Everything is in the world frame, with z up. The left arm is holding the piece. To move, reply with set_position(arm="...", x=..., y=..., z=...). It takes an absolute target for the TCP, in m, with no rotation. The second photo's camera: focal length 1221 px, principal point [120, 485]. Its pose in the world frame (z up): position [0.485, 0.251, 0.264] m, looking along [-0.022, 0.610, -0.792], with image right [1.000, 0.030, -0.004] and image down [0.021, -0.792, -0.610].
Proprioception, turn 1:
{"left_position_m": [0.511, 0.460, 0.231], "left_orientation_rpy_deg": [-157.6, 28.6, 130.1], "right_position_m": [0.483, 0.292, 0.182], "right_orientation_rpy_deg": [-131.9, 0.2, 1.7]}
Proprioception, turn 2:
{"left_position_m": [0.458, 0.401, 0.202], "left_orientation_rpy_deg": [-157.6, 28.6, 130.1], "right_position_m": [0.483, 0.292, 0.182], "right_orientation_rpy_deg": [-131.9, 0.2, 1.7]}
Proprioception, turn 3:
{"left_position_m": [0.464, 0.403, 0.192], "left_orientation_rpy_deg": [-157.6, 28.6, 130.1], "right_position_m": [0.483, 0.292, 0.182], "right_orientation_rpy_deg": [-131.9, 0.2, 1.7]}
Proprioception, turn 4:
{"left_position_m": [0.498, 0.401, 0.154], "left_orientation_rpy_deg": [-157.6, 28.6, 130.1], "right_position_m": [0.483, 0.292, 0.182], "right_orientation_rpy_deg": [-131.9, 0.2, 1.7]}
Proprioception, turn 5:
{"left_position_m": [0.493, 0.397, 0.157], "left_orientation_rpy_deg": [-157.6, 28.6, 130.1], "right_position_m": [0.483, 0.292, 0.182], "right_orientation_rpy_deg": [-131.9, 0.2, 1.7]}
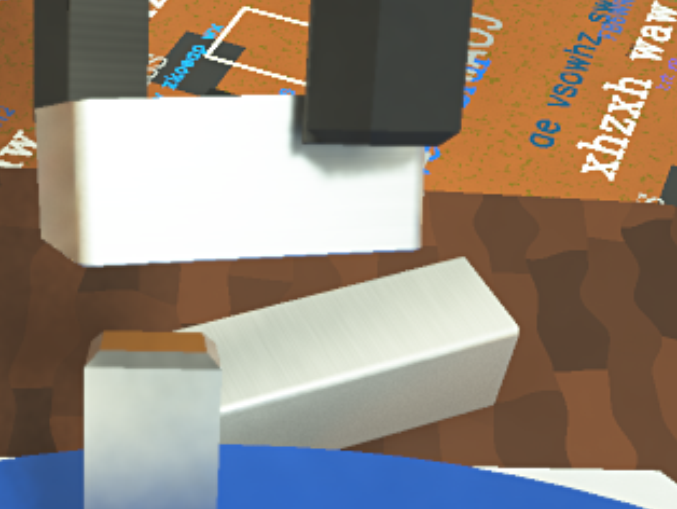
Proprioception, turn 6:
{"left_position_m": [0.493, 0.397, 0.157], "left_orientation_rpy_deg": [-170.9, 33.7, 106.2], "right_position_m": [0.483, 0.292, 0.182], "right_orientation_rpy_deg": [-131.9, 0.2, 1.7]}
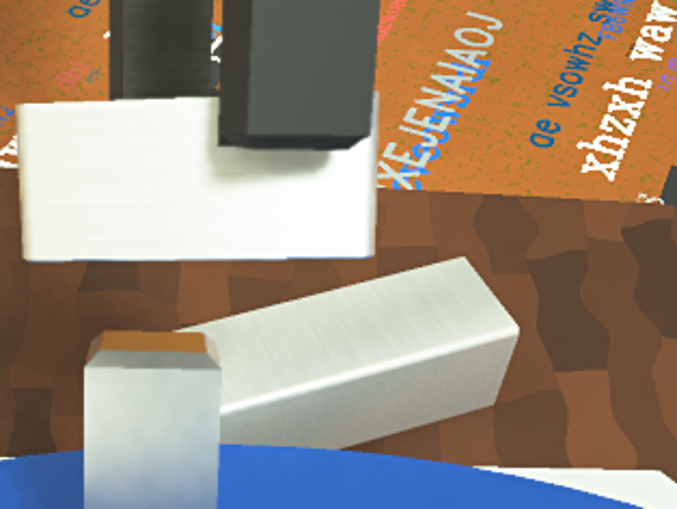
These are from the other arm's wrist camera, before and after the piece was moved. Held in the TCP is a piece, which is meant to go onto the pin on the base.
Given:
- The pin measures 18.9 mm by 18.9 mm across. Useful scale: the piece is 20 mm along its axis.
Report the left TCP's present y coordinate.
0.397
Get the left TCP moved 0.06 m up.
set_position(arm="left", x=0.493, y=0.397, z=0.217)
